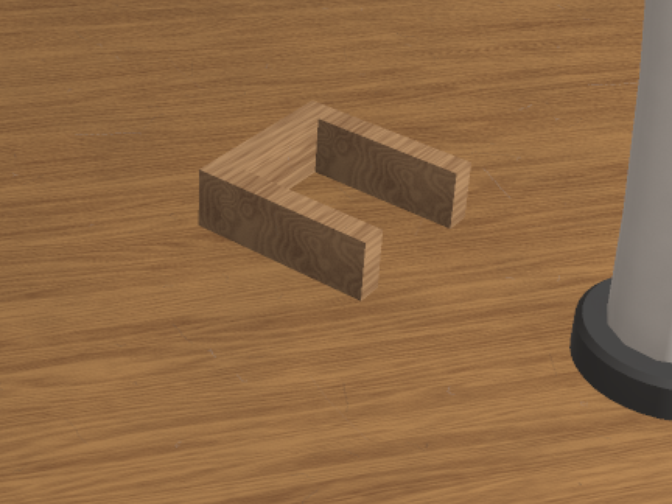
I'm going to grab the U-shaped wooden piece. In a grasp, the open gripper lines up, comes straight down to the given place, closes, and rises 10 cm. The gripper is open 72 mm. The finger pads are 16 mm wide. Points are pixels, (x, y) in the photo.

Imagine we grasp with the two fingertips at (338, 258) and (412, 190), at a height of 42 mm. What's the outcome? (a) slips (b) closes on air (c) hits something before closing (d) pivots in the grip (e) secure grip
b
